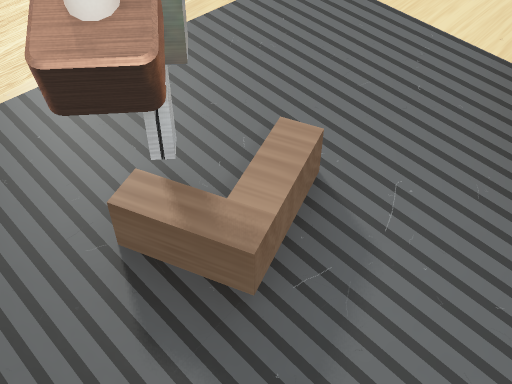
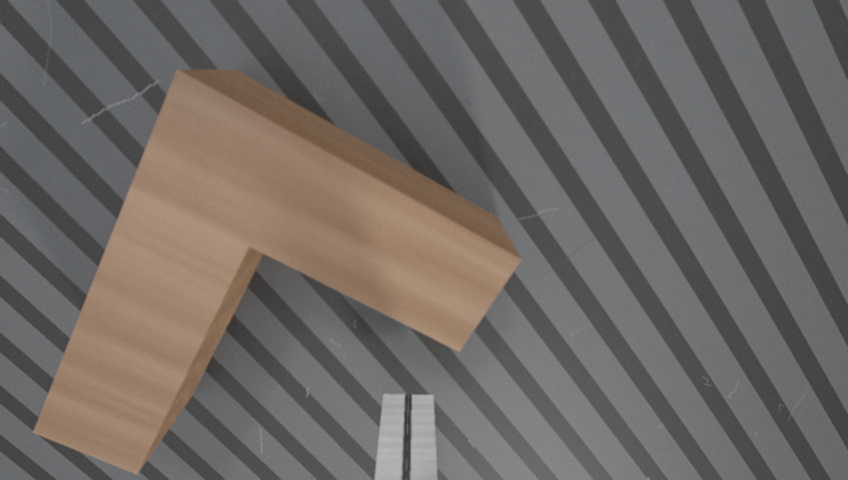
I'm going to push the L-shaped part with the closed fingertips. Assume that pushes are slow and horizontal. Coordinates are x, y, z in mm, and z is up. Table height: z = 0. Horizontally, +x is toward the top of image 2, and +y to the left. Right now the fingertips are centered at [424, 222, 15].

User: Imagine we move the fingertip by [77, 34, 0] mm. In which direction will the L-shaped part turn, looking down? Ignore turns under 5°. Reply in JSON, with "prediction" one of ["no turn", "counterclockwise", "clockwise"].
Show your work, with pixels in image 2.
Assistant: The push goes from [407, 421] to [242, 118].
In image 2, it goes mostly up.
The center of mass is at [257, 257].
The push's line passes right of the center of mass.
Pushing up, right of the center of mass, turns it counterclockwise.
Answer: {"prediction": "counterclockwise"}
